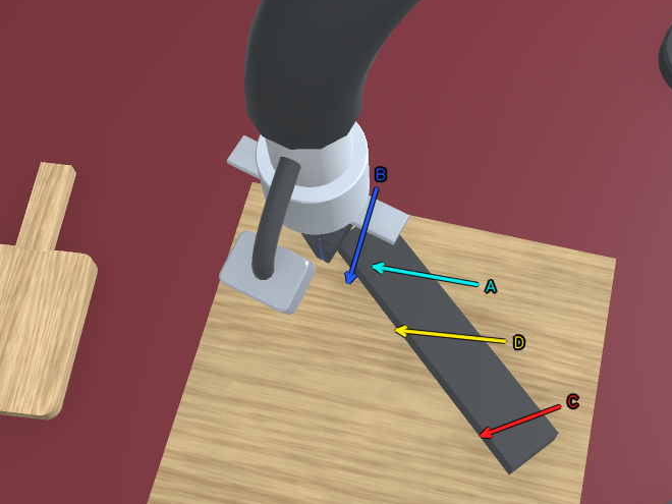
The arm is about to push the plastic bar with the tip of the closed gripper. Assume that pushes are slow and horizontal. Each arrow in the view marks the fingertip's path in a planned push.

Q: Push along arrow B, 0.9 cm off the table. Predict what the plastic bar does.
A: It slides, and turns counterclockwise by about 20° (seen from above).
